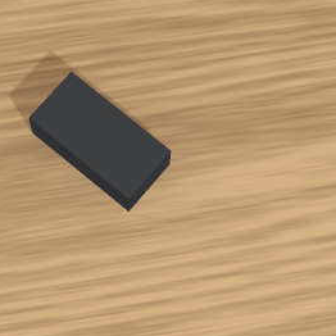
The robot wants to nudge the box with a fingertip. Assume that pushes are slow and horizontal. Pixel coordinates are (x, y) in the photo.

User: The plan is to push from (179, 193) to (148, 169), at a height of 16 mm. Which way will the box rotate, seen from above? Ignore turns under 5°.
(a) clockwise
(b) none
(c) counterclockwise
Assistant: b
